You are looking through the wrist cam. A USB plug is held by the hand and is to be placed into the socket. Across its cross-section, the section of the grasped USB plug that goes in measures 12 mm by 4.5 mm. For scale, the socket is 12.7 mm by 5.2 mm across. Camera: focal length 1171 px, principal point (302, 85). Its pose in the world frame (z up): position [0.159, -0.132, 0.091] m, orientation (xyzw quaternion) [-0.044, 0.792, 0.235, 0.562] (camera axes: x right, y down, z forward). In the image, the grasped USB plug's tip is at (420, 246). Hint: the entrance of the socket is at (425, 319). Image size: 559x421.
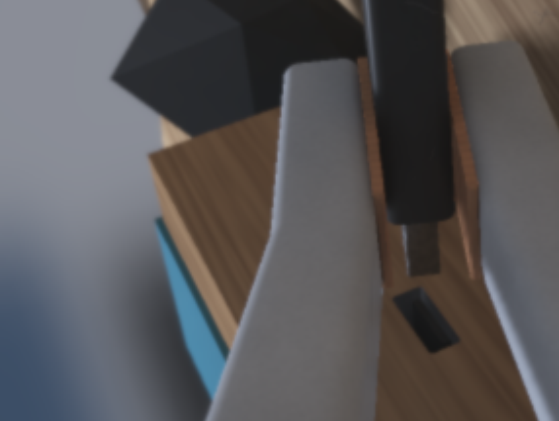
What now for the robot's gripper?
Turn the USB plug 22° counterclockwise, as seen from its tail end. Then guide it straight in.
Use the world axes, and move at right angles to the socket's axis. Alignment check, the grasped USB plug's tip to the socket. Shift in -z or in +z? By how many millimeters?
0.0 mm
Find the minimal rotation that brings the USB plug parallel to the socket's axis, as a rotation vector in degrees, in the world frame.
[0, 0, 0]
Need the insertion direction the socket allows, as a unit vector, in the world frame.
[0.20, 0.98, 0.00]
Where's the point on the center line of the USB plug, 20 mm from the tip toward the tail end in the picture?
(411, 136)
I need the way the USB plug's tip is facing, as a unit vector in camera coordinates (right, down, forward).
[0.12, 0.80, 0.59]
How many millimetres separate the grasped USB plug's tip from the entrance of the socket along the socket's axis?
15.1 mm
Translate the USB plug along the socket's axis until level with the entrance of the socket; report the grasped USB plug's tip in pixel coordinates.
(425, 319)
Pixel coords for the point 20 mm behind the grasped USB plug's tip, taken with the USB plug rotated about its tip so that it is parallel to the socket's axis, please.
(411, 136)
